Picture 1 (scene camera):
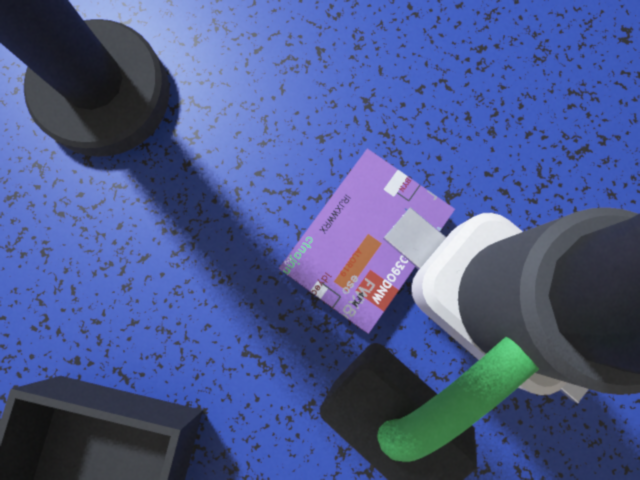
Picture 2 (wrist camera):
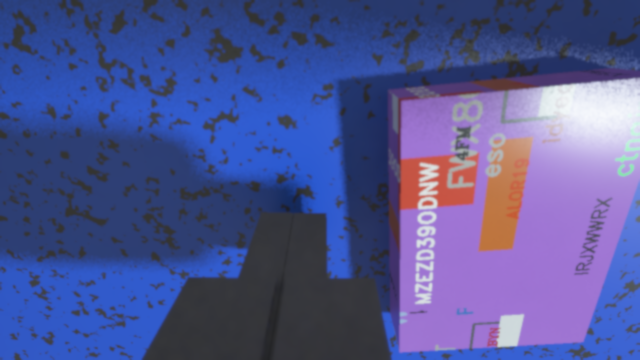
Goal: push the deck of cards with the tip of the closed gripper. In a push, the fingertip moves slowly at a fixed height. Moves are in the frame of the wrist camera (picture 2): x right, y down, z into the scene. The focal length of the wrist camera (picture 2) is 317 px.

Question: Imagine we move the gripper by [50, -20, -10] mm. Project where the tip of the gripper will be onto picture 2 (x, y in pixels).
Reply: [447, 182]

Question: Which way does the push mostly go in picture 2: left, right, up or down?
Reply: right

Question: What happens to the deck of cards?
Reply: It slides, and turns clockwise by about 15° (seen from above).
